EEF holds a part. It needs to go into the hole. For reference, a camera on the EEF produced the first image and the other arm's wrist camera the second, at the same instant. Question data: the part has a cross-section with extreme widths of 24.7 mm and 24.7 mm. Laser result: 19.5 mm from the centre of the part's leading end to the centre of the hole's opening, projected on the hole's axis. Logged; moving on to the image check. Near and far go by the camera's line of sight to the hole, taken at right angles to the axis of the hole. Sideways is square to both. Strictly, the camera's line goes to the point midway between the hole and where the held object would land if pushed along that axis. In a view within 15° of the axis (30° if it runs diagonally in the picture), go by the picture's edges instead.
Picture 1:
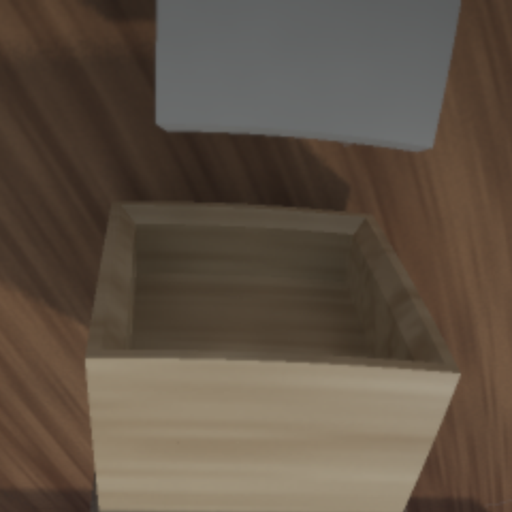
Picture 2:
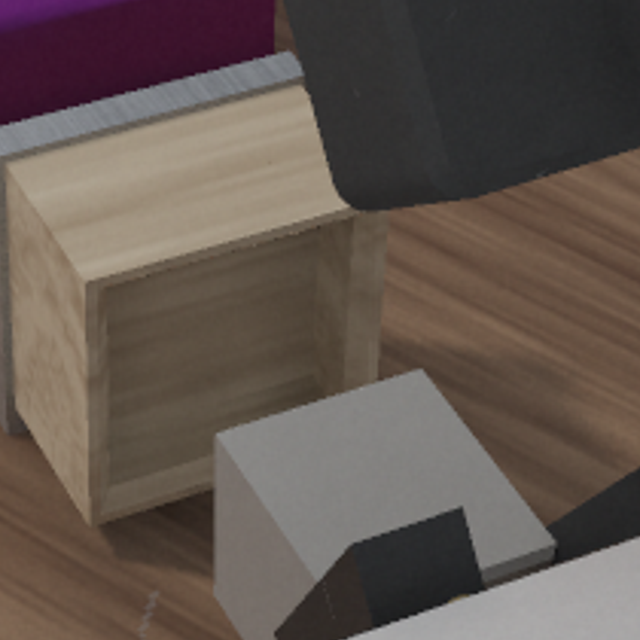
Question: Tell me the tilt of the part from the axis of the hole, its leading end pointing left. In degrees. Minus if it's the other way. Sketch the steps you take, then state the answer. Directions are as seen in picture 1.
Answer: Leading end at (277, 105)
10 mm back along its center line: (285, 14)
If it were straight, that would be at (285, 14)
The difference has a component of 0.0 px left
At about 10.37 px/mm, that's 0.0 / 10.37 = 0.0 mm
Its back end leans asin(0.0 / 10) = 0° that way
So: 0
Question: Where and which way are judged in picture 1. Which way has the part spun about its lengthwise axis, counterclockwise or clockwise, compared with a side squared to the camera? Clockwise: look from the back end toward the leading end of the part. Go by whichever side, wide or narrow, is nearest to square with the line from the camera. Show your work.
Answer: Across its leading end, its midline runs from (165, 100) to (382, 117)
Square to the camera, that would run from (167, 96) to (386, 122)
So it's rolled about 10° counterclockwise
So: Counterclockwise
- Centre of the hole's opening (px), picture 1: (261, 266)
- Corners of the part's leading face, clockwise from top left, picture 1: (164, 78), (355, 91), (417, 152), (166, 131)
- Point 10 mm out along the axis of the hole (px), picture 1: (269, 188)
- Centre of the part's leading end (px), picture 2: (312, 478)
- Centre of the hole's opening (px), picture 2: (237, 364)
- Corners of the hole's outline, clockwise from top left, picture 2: (114, 298), (361, 226), (349, 425), (116, 497)
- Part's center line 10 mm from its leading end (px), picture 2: (353, 536)
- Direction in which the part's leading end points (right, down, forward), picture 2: [-0.44, -0.63, 0.64]
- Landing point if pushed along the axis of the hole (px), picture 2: (236, 370)
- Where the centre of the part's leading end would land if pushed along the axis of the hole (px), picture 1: (260, 262)
